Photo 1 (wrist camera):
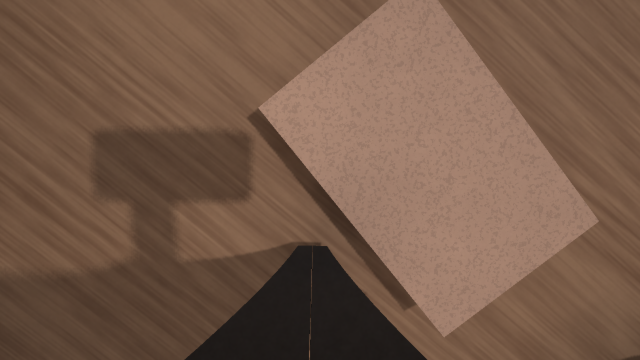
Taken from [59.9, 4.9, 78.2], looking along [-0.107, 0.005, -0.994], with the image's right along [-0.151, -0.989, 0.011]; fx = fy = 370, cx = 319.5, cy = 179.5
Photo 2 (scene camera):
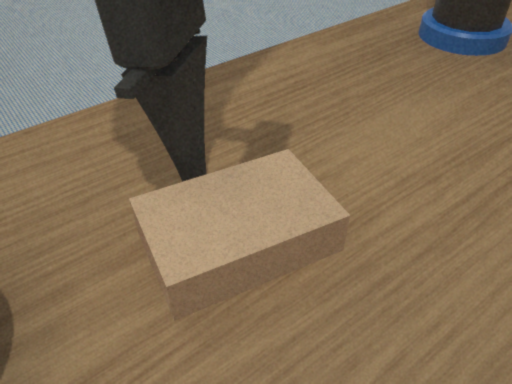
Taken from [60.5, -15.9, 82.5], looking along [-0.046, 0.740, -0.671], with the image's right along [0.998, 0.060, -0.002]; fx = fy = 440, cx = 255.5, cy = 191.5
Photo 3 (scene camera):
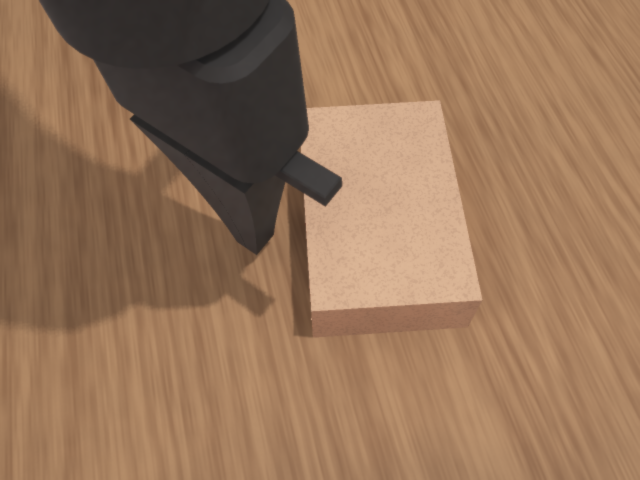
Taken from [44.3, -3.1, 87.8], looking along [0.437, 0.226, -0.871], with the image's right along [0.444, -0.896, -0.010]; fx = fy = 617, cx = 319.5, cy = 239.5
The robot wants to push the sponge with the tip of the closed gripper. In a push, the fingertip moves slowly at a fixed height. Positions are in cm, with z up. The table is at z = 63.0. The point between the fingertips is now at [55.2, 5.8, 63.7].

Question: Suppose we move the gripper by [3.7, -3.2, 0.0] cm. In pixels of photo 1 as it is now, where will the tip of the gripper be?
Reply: [379, 156]

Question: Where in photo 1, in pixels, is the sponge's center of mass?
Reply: [420, 163]

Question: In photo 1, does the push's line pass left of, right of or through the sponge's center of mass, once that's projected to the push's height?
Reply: Left of it

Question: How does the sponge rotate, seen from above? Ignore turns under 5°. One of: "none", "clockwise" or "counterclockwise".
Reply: clockwise

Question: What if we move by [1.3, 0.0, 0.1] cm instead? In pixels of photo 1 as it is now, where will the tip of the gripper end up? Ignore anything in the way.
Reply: [307, 227]

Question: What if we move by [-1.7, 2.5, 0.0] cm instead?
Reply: [257, 307]
